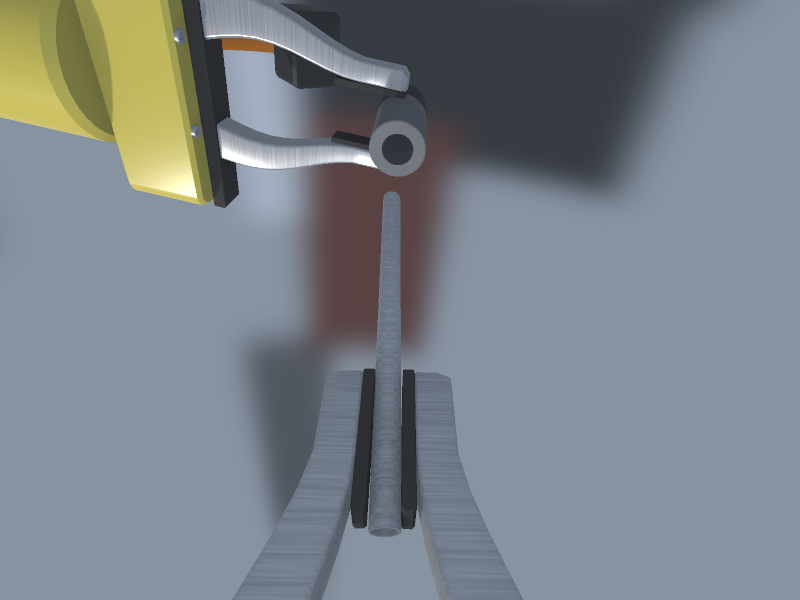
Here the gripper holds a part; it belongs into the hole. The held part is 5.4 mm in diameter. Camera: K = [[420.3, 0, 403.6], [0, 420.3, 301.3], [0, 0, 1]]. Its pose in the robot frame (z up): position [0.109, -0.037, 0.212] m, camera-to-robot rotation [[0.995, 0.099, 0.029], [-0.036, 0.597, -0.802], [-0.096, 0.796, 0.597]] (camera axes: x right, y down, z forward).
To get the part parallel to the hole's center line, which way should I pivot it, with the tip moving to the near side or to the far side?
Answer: far side
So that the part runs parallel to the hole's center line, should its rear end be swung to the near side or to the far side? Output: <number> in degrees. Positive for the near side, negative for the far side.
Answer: 4
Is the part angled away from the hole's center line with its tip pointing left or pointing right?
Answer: left
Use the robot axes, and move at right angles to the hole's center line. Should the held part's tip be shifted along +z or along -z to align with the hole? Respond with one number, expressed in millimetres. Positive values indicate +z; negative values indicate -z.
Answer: -5.8
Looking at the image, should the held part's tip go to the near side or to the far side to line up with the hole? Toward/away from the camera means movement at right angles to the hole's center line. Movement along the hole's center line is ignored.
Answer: near side
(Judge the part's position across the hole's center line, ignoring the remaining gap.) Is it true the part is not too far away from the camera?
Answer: No
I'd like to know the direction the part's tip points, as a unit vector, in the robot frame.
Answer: [-0.06, -0.98, -0.16]
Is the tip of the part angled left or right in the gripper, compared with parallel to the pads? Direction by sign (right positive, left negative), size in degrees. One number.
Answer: -1
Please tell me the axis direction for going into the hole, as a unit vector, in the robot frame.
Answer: [0.00, -1.00, -0.08]
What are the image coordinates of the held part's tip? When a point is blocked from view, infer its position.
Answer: (391, 198)
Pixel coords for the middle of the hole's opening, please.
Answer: (397, 149)
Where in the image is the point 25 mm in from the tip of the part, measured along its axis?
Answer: (390, 248)
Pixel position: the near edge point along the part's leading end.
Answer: (392, 191)
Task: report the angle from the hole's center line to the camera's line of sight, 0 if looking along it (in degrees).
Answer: 22 degrees
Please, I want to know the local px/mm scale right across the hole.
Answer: 2.8
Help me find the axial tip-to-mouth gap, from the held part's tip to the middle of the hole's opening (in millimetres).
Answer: 25.4 mm
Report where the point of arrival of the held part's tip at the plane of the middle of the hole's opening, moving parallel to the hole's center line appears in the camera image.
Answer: (396, 165)
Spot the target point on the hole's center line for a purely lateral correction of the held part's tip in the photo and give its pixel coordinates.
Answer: (393, 181)
